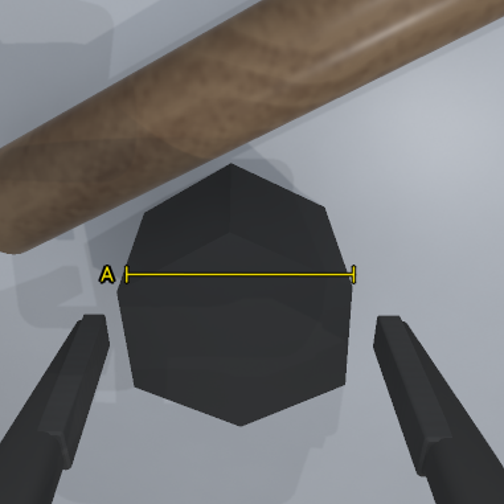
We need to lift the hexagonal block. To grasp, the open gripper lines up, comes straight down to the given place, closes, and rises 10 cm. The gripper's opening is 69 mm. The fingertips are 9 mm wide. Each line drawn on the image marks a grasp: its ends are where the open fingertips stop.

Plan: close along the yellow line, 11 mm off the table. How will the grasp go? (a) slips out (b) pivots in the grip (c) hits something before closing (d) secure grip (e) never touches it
d
